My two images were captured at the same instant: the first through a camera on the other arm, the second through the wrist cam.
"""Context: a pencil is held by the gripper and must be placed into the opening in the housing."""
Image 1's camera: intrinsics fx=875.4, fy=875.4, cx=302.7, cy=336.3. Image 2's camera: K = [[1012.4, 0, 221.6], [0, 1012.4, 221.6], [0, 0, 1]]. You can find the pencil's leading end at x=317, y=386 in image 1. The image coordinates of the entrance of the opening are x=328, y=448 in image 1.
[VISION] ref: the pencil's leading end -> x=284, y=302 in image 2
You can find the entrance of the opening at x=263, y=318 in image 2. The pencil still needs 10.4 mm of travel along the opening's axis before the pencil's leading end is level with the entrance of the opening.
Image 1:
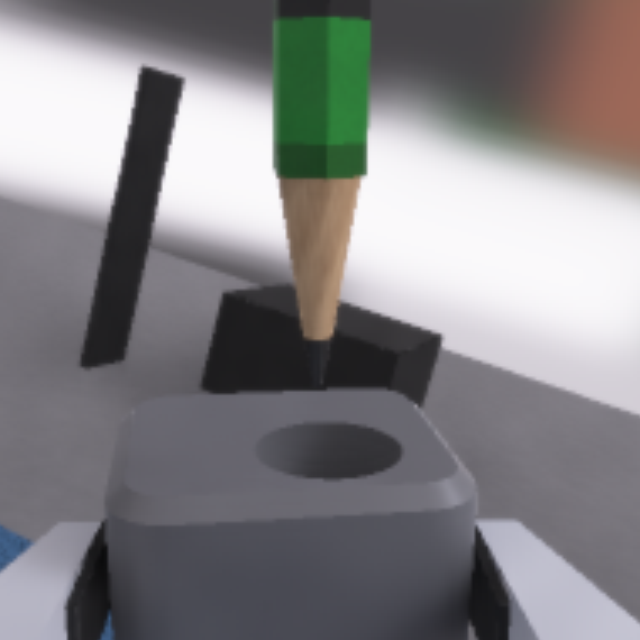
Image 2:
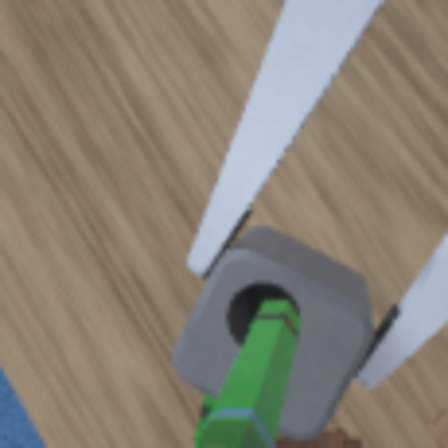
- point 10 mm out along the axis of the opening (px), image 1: x=329, y=367
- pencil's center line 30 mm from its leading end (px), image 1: x=320, y=93
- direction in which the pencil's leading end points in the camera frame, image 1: [0.00, 0.96, 0.26]
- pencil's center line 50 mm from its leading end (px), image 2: x=267, y=350
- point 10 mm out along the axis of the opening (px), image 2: x=259, y=326
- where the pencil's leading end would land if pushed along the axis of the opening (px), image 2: x=287, y=295
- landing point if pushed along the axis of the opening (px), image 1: x=316, y=476
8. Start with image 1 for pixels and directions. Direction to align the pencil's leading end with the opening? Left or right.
right
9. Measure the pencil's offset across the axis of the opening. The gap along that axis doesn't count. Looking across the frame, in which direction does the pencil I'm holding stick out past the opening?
To the left.
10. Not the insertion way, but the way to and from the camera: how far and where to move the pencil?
8.0 mm farther from the camera
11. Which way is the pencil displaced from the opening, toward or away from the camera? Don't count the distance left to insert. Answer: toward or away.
toward
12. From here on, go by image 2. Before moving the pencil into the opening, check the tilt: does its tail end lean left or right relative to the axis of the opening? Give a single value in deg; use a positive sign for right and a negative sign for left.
0
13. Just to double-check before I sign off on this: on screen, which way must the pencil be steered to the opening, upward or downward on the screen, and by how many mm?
Downward, 5.7 mm
